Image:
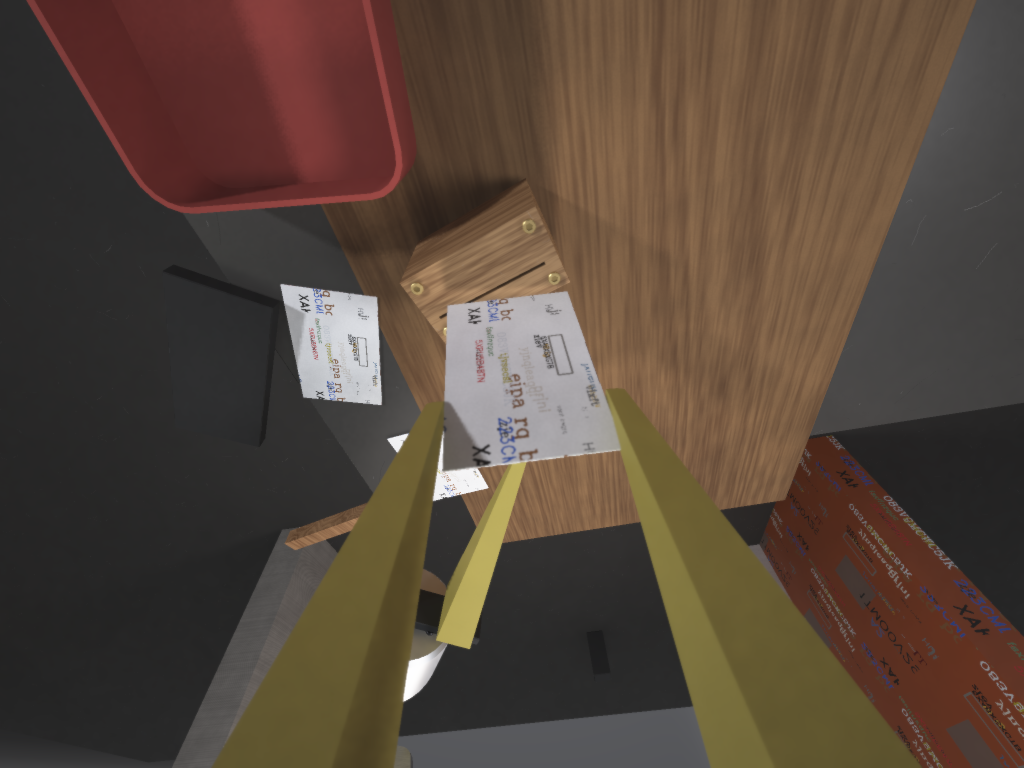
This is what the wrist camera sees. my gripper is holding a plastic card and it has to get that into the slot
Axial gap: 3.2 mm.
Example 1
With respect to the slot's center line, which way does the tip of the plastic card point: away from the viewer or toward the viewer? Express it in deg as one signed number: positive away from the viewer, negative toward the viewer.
-7
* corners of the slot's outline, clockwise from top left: (440, 315), (542, 262), (543, 265), (442, 318)
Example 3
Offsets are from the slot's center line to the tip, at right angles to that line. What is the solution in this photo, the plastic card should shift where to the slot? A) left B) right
A
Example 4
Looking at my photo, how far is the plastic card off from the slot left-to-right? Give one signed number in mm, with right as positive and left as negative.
+7.7 mm
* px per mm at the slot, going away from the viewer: 2.1
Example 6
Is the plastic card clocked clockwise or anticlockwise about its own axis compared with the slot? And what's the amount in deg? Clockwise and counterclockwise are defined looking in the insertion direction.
clockwise, 23°
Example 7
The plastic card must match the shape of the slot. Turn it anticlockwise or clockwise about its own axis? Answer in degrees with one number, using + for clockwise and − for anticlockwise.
-23
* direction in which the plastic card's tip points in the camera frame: [-0.10, -0.71, 0.69]
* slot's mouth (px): (490, 291)
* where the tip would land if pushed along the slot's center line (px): (507, 295)
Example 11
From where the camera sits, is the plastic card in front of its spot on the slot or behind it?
behind
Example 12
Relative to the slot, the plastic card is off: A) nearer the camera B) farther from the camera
B
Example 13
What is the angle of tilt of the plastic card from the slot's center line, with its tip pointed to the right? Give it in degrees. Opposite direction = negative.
-3
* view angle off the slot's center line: 25°
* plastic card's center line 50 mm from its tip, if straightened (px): (512, 362)
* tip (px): (507, 299)
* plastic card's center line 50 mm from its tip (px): (519, 376)
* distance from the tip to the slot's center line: 8.0 mm
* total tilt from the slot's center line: 8°
